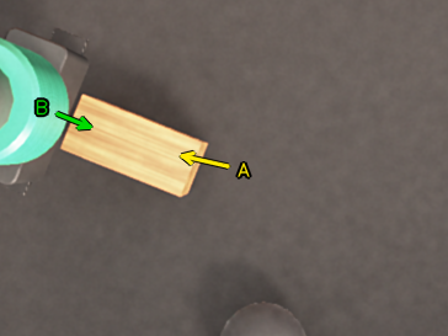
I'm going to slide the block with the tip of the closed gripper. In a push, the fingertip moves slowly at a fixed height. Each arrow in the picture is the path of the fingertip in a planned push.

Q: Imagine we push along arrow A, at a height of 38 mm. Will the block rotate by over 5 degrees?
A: No.
